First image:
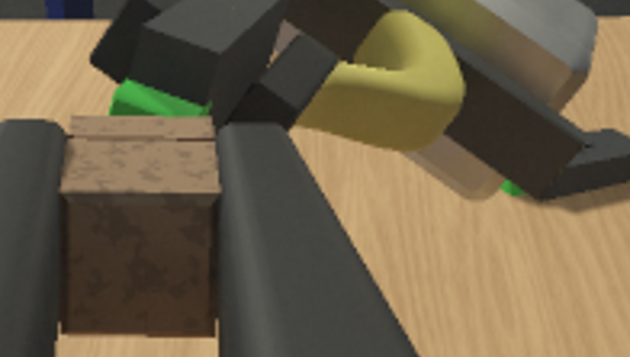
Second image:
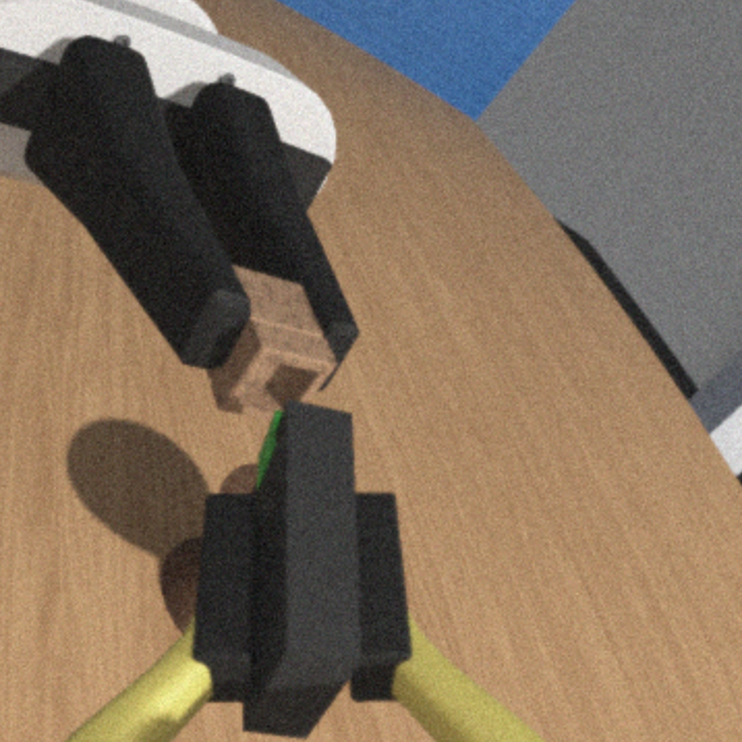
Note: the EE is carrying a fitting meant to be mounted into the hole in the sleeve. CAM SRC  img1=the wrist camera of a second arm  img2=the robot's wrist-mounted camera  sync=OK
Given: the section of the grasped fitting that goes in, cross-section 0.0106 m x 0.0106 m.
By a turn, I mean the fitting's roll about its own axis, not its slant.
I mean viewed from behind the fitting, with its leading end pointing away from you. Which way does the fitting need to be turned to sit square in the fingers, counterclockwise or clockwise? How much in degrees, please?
17° counterclockwise

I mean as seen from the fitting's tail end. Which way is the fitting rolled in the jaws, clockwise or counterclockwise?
Clockwise
